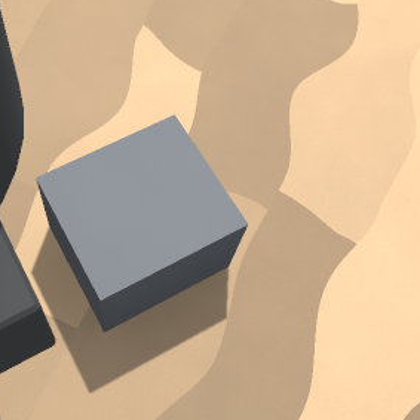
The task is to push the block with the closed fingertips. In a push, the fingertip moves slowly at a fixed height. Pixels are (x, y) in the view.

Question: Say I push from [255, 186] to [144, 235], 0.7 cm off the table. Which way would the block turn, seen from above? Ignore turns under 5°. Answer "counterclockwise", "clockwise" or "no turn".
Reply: no turn
